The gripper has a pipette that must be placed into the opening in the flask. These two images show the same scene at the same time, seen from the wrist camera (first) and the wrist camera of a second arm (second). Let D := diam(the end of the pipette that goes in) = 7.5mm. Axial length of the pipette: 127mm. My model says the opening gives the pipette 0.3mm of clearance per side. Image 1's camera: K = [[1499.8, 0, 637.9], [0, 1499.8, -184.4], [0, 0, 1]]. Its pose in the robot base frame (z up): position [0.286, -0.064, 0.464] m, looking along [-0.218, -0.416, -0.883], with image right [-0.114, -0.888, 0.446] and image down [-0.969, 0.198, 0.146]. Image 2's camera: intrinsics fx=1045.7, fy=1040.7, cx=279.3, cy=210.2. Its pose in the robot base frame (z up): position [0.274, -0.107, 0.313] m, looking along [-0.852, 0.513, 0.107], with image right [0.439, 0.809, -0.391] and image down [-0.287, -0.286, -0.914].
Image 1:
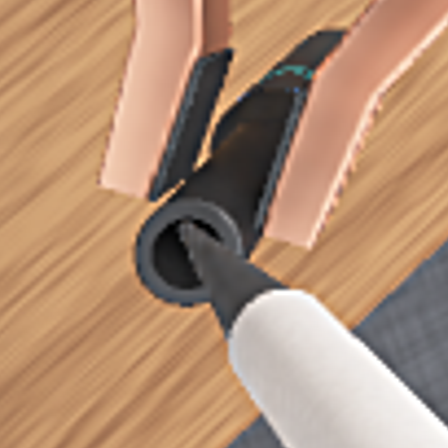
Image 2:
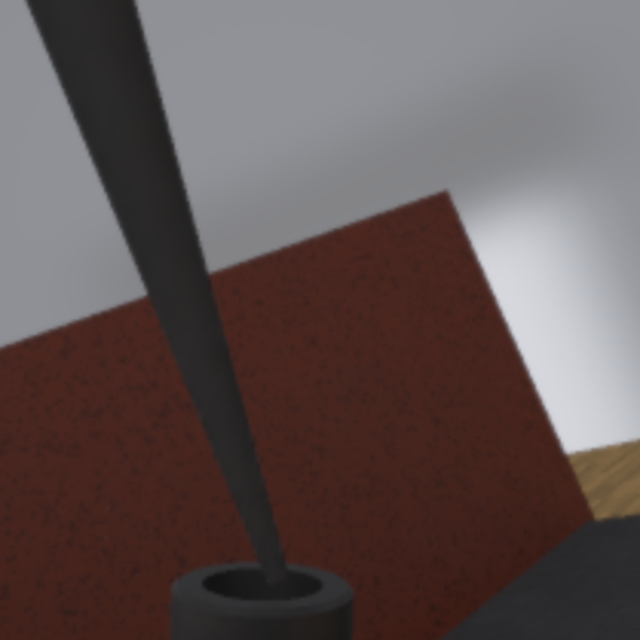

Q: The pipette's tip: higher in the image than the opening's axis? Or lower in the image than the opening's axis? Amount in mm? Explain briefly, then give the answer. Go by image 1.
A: Tip at [185, 228], opening at [187, 253]
Gap along the axis ≈ 1.2 mm
Pushed straight in, it lands at [188, 225]
Its miss has a component of 28.5 px toward the top of the picture
Scale that way ≈ 8.85 px/mm
Offset = 28.5 / 8.85 = 3.2 mm
Final answer: higher, 3.2 mm
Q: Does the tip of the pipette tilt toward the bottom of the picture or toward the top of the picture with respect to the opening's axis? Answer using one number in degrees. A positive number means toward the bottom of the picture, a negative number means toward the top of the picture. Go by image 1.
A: 2
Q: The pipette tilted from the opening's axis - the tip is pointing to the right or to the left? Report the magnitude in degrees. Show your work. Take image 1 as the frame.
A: Tip at [185, 228]
50 mm back along its center line: [282, 343]
If it were straight, that would be at [43, 391]
The difference has a component of 229.0 px to the right
At about 12.59 px/mm, that's 229.0 / 12.59 = 18.2 mm
Its tail end leans asin(18.2 / 50) = 21° that way, so its tip points to the left
Final answer: left, 21°
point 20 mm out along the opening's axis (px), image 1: [142, 309]
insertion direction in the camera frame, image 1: [-0.07, 0.02, 1.00]
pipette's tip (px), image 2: [277, 577]
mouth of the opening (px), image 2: [262, 583]
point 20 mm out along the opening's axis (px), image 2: [269, 285]
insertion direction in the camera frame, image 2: [-0.02, 1.00, -0.08]
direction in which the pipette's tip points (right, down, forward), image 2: [0.31, 0.95, 0.08]
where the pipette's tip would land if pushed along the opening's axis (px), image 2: [277, 596]
